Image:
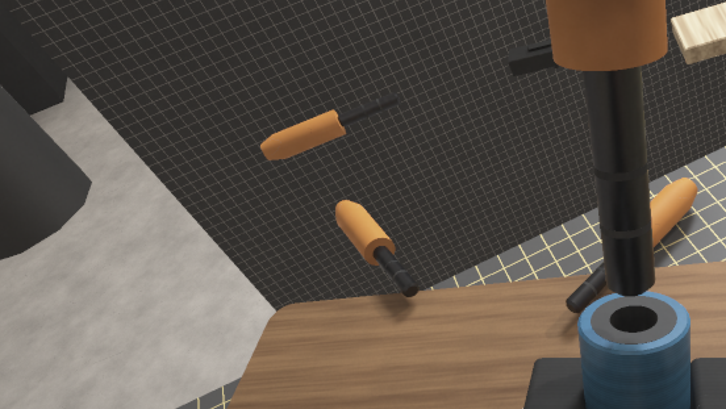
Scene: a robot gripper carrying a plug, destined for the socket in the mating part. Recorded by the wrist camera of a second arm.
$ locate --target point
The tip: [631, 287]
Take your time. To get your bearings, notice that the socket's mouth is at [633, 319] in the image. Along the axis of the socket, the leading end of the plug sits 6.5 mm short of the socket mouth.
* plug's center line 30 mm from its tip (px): [610, 52]
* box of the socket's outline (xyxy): [609, 305, 657, 332]
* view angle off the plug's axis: 57 degrees
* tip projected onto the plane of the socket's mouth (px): [633, 328]

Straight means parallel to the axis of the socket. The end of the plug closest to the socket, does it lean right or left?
It leans right.

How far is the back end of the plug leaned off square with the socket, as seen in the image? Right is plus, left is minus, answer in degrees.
-2°

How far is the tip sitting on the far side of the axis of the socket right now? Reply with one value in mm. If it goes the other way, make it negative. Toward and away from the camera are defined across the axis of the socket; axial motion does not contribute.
-2

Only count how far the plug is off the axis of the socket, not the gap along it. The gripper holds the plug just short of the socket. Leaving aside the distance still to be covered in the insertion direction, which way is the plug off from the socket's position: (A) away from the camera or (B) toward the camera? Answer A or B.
B

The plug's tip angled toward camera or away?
away
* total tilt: 2 degrees
